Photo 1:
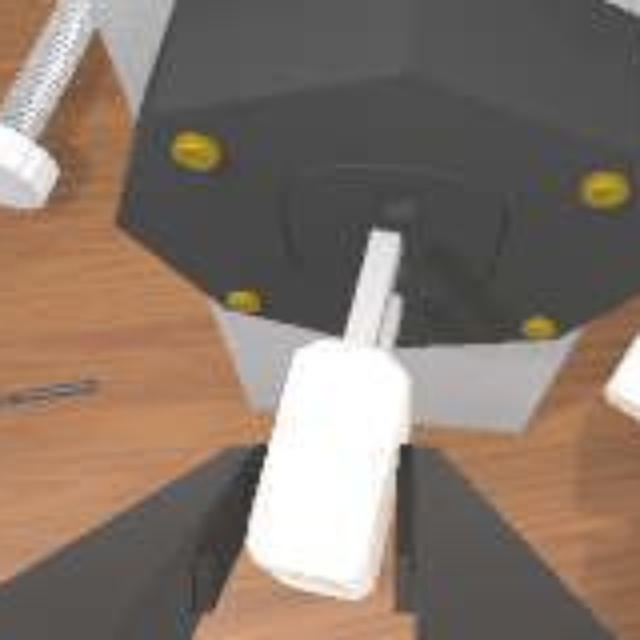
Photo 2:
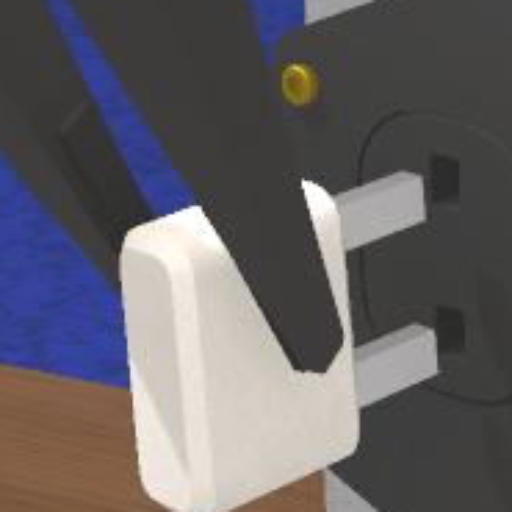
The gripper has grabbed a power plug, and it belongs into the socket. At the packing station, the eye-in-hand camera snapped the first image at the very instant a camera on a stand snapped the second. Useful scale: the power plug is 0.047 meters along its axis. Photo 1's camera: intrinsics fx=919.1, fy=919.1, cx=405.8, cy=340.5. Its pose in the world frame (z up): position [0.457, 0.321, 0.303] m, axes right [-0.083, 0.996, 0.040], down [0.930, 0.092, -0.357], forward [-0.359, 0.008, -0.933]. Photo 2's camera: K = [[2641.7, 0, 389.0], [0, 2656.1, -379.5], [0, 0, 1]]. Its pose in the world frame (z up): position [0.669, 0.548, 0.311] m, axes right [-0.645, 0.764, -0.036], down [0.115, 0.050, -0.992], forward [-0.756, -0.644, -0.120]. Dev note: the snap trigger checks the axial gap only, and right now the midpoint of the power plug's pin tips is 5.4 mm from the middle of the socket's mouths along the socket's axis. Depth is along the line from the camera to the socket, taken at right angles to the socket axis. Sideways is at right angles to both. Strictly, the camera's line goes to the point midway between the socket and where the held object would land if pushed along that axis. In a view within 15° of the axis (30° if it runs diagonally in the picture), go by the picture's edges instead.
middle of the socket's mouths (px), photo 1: [393, 239]
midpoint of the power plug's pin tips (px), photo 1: [389, 271]
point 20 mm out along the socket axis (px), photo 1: [381, 361]
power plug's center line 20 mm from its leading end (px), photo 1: [358, 396]
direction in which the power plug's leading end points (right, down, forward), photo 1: [0.22, -0.92, 0.33]
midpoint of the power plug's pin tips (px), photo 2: [422, 271]
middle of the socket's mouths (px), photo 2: [447, 258]
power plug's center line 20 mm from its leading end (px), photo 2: [314, 315]
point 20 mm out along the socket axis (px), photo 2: [354, 302]
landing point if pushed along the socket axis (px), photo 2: [447, 259]
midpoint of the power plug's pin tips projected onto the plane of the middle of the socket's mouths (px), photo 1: [392, 239]

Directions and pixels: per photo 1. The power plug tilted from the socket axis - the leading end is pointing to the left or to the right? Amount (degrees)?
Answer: right, 7.7°

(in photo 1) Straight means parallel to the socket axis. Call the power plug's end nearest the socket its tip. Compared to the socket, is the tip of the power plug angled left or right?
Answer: Right.

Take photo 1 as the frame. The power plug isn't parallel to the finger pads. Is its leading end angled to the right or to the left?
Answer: right

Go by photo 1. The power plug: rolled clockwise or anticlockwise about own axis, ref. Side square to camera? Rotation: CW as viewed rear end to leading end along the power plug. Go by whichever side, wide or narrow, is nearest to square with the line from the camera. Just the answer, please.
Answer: anticlockwise

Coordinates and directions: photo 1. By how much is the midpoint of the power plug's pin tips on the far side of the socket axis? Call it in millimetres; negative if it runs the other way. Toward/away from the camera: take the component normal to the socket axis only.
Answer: 0.2

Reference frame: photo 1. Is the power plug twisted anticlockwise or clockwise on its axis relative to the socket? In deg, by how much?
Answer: anticlockwise, 2.3°

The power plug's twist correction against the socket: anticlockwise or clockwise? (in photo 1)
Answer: The twist correction is clockwise.

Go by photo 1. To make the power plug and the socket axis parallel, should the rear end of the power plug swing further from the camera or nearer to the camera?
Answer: nearer

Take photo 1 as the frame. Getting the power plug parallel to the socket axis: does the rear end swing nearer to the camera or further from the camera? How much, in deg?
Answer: nearer, 1.8°

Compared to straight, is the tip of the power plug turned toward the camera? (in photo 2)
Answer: Yes

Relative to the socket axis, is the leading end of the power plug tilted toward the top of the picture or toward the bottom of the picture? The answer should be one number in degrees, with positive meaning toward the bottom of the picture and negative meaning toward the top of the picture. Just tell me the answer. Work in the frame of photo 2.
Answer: 2.5
